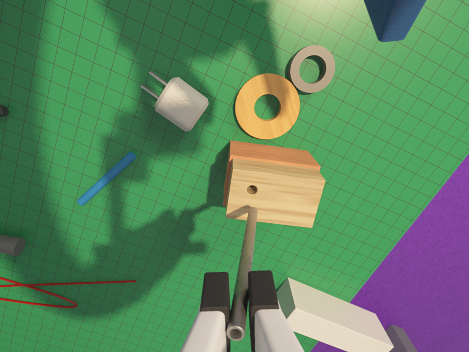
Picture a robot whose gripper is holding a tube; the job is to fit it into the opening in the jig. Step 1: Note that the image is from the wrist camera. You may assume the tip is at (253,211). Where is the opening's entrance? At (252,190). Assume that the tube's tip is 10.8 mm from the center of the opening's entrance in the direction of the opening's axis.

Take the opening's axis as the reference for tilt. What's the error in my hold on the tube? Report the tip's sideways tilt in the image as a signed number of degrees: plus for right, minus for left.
6°
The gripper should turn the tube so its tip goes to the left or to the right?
So the tip goes to the left.
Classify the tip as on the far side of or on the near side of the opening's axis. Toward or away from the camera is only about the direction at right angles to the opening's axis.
far side
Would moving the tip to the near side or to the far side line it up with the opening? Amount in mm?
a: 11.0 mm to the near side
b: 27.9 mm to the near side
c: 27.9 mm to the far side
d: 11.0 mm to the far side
a
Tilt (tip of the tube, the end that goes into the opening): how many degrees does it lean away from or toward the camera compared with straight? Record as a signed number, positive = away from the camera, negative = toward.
8°
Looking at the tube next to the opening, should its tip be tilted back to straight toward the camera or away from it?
Its tip should be tilted back toward the camera.
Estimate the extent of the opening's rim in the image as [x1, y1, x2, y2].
[246, 185, 257, 195]
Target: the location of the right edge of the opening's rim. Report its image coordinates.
(257,189)
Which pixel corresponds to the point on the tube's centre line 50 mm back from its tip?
(247,247)
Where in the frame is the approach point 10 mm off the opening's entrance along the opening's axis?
(253,196)
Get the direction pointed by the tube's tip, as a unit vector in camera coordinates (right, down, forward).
[0.12, -0.27, 0.96]
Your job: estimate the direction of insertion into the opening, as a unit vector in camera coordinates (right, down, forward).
[-0.01, -0.39, 0.92]
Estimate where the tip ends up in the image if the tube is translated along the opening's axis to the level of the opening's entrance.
(252,203)
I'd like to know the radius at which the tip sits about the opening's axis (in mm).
11.1 mm
